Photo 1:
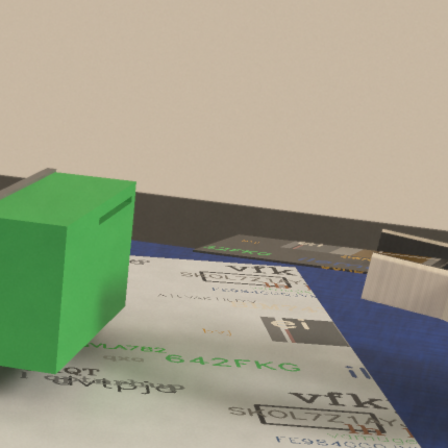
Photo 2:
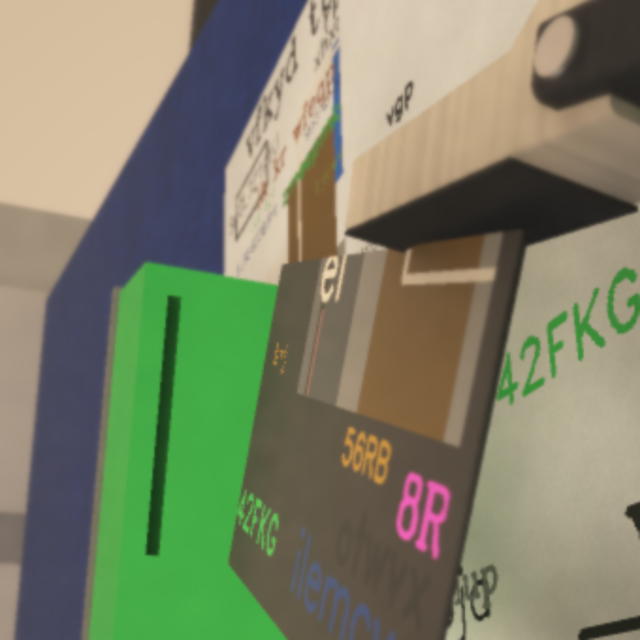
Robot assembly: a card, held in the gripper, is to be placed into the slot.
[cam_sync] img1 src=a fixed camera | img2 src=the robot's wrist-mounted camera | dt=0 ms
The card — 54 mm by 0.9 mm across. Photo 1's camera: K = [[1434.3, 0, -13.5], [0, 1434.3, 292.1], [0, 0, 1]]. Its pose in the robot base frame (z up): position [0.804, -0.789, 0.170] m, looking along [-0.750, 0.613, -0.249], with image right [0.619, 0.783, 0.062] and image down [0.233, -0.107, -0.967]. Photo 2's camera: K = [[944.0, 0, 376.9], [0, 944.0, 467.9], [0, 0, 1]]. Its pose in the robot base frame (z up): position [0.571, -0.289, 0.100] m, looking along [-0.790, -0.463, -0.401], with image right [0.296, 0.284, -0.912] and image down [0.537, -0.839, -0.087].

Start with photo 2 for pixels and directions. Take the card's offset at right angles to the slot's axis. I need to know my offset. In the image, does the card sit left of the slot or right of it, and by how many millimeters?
Right of it, 8.3 mm
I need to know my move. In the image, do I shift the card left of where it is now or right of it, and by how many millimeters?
Left of it, 8.3 mm
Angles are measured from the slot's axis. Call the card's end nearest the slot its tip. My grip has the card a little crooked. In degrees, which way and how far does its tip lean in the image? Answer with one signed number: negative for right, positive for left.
-3°
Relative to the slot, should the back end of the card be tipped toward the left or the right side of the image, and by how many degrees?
Toward the right side, 3 degrees
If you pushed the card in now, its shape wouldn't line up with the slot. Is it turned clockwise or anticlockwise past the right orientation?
It's turned clockwise past it.
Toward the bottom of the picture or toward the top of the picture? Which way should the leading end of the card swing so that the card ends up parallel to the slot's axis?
Down
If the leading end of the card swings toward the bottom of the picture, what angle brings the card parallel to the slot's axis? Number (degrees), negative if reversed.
10
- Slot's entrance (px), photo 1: (116,210)
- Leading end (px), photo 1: (216,242)
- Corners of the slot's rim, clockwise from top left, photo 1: (99,218), (132,195), (131,202), (98,225)
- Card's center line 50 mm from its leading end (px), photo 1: (340,258)
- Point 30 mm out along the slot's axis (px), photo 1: (189,219)
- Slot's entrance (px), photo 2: (163,425)
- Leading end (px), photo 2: (256,416)
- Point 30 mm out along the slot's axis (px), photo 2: (195,417)
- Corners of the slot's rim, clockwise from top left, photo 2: (168,295), (181,297), (158,556), (145,555)
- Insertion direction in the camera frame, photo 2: [-0.40, 0.01, 0.91]
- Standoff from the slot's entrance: 0.0417 m
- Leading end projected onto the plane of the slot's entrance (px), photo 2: (201,427)
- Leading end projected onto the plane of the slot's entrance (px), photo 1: (114,229)
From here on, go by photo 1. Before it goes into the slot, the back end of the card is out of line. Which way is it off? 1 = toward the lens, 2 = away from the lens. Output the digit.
1
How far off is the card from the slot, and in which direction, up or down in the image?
8.1 mm down
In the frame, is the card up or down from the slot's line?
It's down from the line in the frame.
